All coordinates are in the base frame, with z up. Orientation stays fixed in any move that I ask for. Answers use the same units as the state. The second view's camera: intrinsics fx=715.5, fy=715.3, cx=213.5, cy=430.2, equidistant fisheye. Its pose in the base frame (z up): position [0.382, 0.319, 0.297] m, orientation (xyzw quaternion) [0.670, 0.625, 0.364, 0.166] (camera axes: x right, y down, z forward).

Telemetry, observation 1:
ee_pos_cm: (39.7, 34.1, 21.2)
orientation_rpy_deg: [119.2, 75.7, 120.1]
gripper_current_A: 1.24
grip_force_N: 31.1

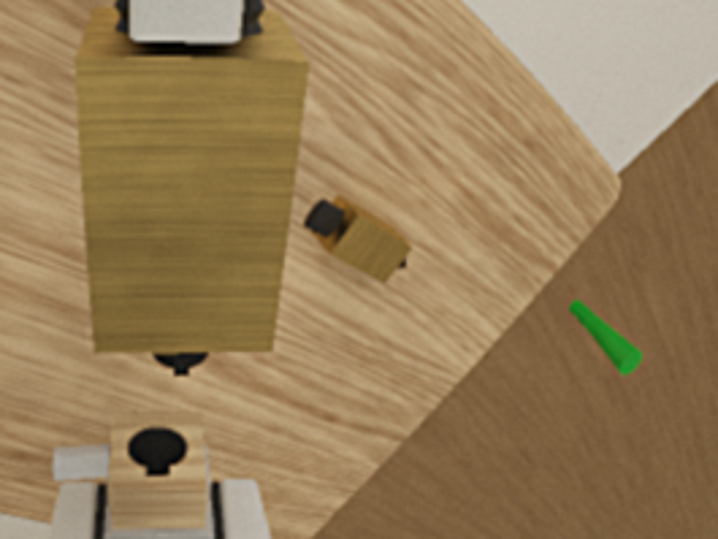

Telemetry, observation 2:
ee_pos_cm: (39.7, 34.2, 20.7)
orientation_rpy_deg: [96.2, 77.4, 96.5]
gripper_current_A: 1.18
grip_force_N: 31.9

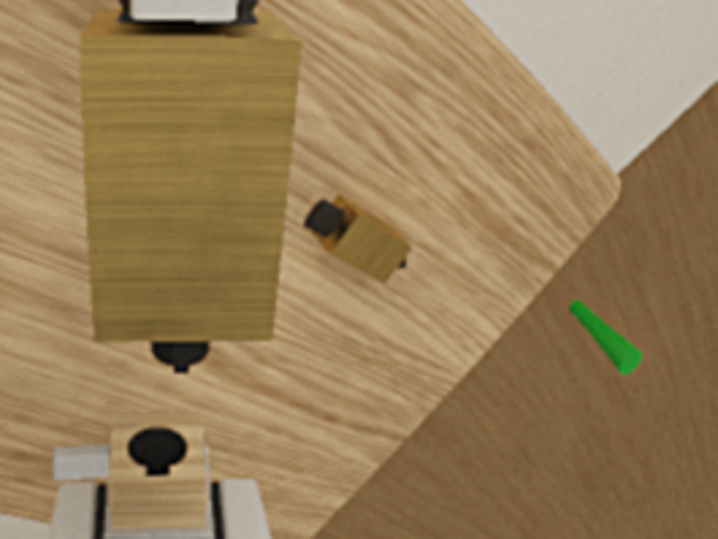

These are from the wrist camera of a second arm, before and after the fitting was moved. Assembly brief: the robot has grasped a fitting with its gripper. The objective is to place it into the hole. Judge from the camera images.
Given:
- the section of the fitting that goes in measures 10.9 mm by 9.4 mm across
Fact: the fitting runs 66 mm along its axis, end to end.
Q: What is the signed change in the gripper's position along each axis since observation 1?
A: (0.0, 0.1, -0.5)

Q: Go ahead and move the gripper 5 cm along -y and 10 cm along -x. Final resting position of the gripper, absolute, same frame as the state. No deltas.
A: (29.7, 29.2, 20.7)

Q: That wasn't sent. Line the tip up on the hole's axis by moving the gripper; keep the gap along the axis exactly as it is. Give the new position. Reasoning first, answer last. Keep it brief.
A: Now at (39.7, 34.2, 20.7)
Move by (0.0, -0.3, -0.3)
x: 39.7 + 0.0 = 39.7
y: 34.2 - 0.3 = 33.9
z: 20.7 - 0.3 = 20.4
Final answer: (39.7, 33.9, 20.4)

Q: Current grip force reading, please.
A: 31.9 N
